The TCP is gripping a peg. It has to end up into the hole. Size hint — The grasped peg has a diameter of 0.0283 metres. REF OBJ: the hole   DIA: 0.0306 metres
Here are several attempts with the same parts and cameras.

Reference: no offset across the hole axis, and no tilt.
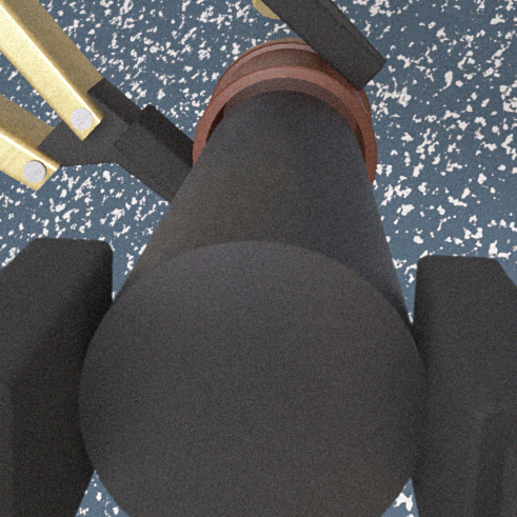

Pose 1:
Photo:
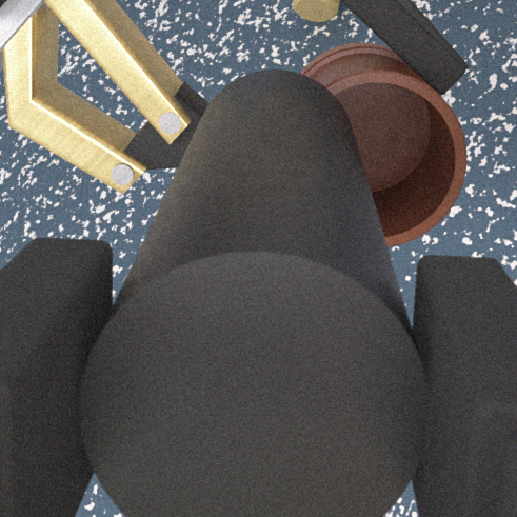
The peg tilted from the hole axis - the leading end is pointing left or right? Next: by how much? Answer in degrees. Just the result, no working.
left, 1.0°
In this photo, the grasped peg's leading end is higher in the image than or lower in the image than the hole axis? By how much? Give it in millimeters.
higher, 5.0 mm
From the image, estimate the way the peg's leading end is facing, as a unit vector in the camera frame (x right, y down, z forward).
[-0.02, -0.23, 0.97]
